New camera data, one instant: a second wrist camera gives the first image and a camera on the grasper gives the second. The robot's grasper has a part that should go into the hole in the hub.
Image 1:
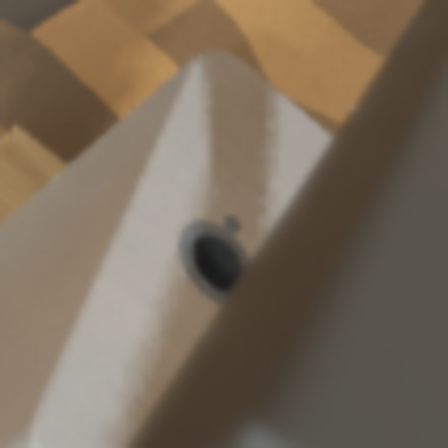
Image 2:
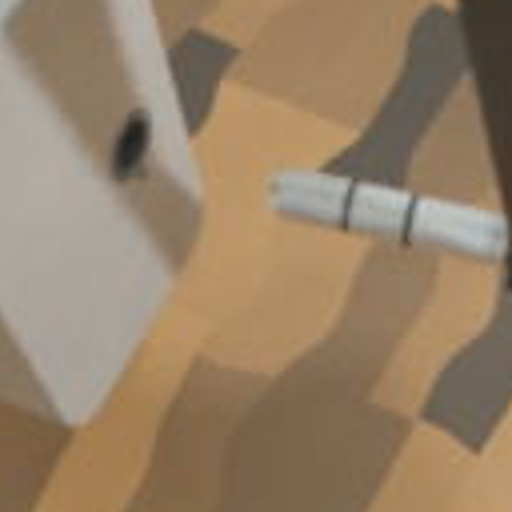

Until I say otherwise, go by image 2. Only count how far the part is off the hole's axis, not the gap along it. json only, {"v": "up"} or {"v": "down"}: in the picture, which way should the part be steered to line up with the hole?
{"v": "down"}

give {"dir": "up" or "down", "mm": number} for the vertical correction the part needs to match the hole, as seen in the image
{"dir": "down", "mm": 0.9}

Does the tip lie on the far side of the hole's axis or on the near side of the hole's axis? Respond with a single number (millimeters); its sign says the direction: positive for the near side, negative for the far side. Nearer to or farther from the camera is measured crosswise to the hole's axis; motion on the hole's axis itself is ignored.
3.4

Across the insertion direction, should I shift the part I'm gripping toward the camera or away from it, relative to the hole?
I should shift it away from the camera.

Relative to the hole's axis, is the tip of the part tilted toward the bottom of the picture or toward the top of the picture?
Down

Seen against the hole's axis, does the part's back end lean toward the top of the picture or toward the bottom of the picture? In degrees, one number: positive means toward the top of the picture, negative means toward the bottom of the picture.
7

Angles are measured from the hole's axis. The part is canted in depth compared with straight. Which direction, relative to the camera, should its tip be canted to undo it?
Away from the camera

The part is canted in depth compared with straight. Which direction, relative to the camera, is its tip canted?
Toward the camera
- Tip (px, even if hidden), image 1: (368, 169)
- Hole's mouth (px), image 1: (218, 264)
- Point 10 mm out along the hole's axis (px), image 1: (287, 207)
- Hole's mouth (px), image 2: (131, 145)
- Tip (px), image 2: (276, 190)
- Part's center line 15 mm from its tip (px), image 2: (396, 217)
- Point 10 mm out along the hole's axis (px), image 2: (203, 171)
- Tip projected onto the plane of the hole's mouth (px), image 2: (122, 133)
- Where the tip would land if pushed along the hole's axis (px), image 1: (217, 291)
